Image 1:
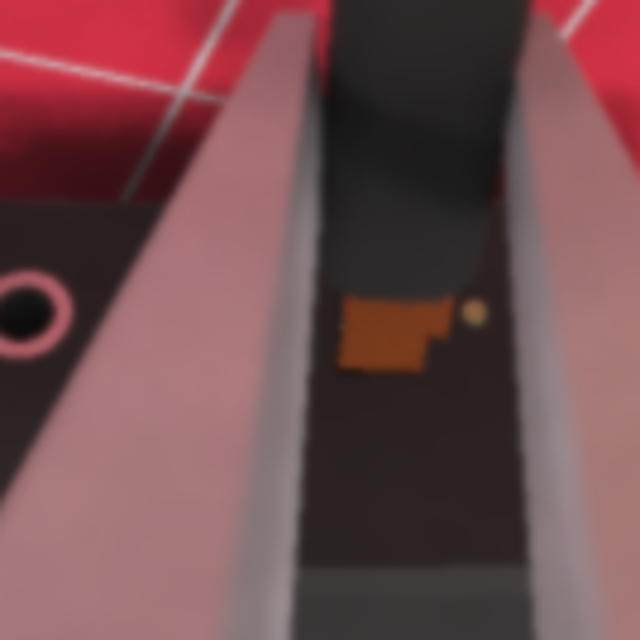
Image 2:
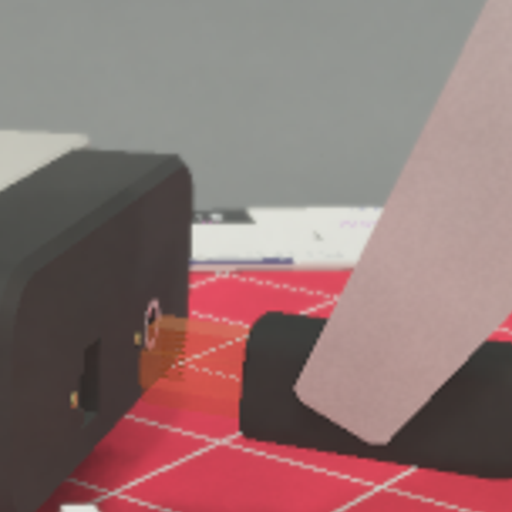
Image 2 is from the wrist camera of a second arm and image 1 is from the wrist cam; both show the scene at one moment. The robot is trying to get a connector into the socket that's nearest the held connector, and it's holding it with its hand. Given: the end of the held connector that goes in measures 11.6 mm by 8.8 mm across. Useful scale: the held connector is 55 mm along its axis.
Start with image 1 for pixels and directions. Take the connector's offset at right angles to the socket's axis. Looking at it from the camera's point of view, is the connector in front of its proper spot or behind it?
front
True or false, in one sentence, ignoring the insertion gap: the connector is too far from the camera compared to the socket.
False, it is not too far from the camera.
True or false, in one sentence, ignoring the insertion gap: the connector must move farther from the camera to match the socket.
True, it must move farther from the camera.
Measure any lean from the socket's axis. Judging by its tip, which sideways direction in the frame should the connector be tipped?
Right
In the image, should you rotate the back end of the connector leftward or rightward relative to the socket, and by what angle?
Leftward, 2.5°
